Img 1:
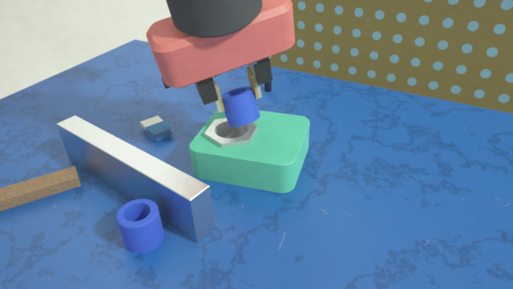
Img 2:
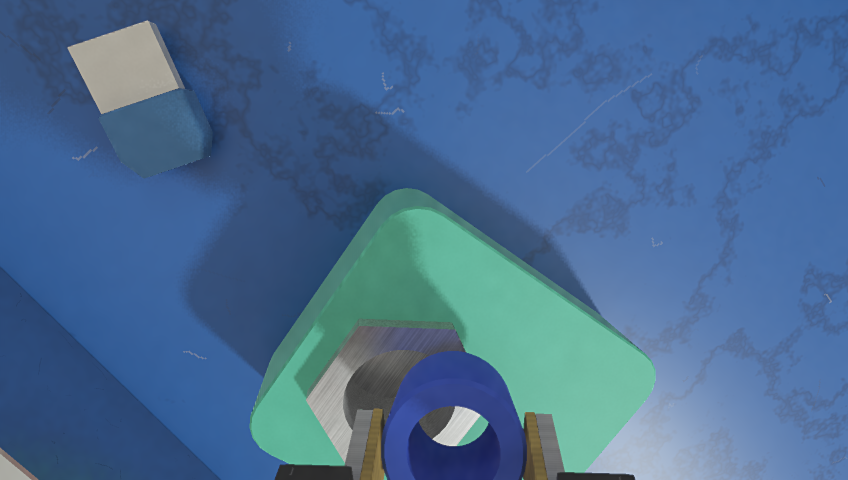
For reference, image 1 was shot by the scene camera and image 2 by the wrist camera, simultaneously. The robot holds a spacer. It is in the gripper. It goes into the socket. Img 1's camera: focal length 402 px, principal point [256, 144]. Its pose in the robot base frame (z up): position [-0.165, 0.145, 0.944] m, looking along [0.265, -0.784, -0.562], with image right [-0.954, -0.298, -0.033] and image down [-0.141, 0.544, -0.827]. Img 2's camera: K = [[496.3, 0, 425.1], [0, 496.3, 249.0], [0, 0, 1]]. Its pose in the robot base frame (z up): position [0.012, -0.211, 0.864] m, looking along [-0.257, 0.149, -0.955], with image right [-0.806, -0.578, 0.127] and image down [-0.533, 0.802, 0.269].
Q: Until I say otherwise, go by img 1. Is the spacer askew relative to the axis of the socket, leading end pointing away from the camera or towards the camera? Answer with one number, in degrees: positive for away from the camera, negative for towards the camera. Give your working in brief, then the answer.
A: If it were straight, the spacer would be seen about 59° from end-on
It's seen about 72° from end-on
Its back end leans 72 - 59 = 13° away from the camera, so its leading end points towards the camera
Final answer: -13
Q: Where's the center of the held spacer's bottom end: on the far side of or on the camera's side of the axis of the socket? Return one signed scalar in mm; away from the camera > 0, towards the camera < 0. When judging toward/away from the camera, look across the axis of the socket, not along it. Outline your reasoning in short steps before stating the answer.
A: Img 1: leading end at [244, 119], socket at [231, 129]
Img 2: leading end at [453, 409], socket at [400, 401]
Let g be the gap along the axis, d the offset away from img 1's camera, and s the offset to the right in img 1
s ≈ 13.0 mm
In img 1 it looks 7.7 mm out along the axis: 0.85 g + 0.53 d - 0.01 s = 7.7
In img 2 it looks 4.1 mm out along the axis: 0.54 g - 0.79 d + 0.29 s = 4.1
Solving: g = 6.6 mm, d = 4.1 mm
Final answer: 4.1
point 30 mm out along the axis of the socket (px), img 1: [228, 100]
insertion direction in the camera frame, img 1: [0.03, 0.83, 0.56]
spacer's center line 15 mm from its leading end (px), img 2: [453, 430]
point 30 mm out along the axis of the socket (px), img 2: [411, 478]
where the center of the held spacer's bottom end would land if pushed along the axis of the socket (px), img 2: [449, 395]
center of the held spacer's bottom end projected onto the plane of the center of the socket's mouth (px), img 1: [244, 126]
